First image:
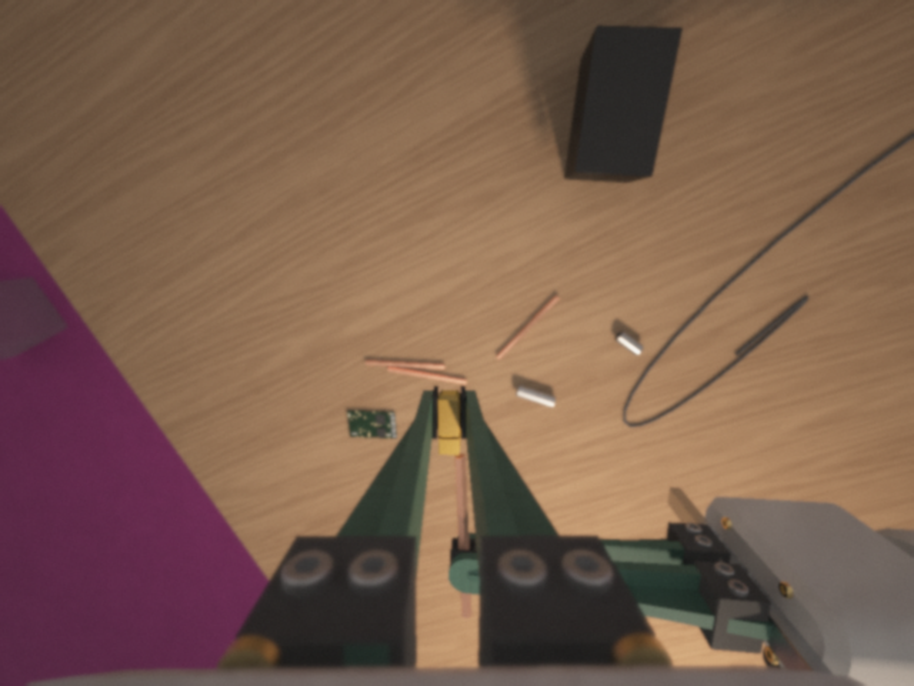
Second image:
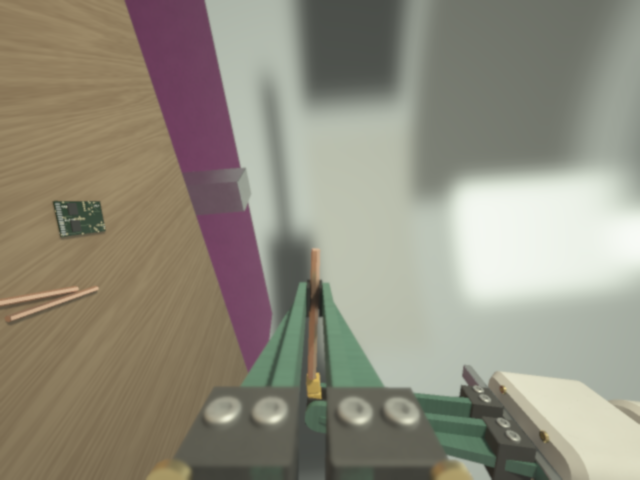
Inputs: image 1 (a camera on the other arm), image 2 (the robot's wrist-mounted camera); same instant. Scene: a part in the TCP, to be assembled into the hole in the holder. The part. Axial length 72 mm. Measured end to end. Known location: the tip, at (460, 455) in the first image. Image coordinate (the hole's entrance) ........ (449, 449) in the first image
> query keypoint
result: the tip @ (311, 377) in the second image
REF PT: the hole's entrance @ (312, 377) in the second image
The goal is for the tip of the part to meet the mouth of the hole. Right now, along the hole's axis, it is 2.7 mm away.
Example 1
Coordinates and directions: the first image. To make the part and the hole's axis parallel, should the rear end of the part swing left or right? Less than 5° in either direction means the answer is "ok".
ok
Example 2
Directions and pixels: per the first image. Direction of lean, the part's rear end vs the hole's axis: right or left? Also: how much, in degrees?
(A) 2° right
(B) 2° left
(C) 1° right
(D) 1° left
A
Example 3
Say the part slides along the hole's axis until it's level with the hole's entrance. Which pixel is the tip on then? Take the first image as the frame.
(460, 449)
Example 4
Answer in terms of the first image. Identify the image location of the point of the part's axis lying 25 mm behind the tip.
(462, 513)
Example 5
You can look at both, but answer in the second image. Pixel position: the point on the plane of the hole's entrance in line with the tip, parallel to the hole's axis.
(312, 382)
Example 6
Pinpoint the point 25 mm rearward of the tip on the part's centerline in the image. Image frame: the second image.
(313, 335)
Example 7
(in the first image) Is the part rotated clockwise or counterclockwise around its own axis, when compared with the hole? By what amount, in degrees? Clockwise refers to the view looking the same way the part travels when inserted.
Unclear from this view: probably between 11° counterclockwise and 40° counterclockwise. A closer look or another angle would help.
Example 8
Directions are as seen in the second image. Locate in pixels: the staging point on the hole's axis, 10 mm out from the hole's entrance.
(311, 361)
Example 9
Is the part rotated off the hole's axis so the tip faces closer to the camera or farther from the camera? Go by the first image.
Farther
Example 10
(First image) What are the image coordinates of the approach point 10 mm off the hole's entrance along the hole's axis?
(449, 471)
